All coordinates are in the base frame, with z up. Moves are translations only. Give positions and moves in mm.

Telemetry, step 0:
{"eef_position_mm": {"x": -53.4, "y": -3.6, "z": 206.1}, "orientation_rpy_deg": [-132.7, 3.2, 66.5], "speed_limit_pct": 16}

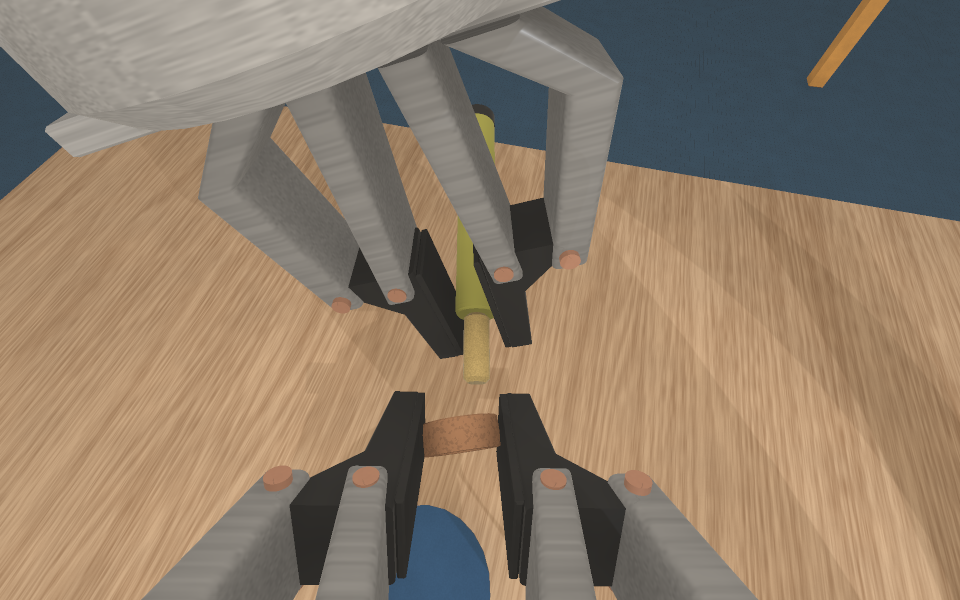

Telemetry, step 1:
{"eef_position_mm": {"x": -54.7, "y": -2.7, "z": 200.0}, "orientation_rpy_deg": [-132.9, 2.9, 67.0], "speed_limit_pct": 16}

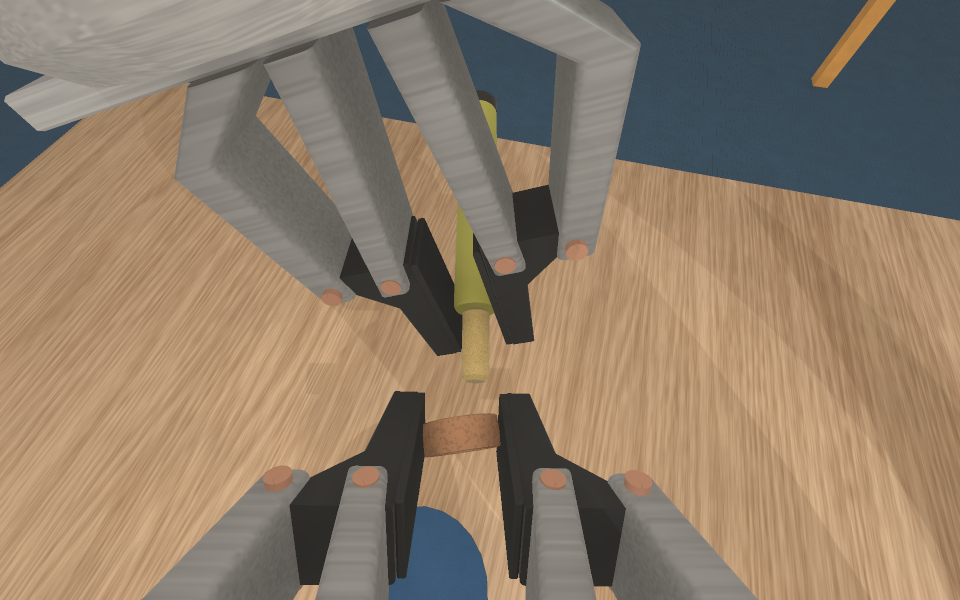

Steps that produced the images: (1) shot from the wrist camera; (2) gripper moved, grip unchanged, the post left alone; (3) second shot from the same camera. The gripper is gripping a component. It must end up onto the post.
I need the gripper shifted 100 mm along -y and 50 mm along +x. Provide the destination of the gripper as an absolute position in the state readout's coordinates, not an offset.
{"x": -4.7, "y": -102.7, "z": 200.0}
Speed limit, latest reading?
16%
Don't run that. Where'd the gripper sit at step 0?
{"x": -53.4, "y": -3.6, "z": 206.1}
